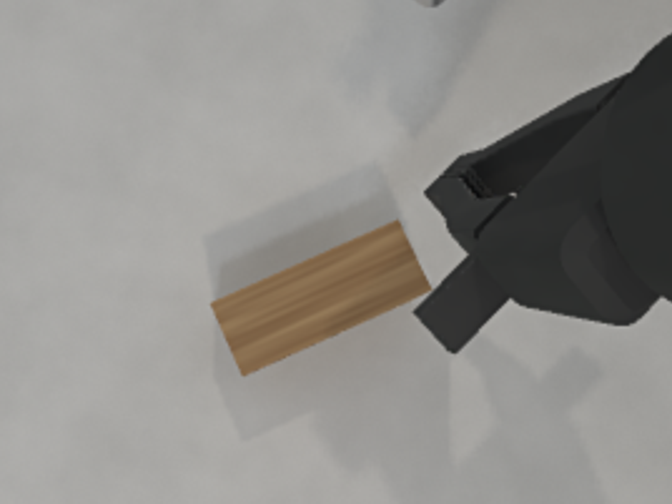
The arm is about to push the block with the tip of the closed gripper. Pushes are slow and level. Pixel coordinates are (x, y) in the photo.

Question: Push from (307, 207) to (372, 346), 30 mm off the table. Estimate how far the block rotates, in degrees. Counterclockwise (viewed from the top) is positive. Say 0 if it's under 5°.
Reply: -59
